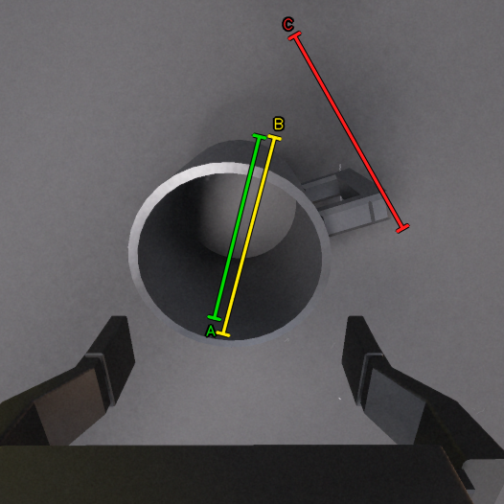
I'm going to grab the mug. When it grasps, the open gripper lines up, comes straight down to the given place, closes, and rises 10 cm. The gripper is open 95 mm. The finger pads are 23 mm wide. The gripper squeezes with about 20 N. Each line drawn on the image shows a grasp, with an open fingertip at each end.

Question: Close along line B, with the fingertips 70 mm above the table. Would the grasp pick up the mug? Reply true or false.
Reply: true
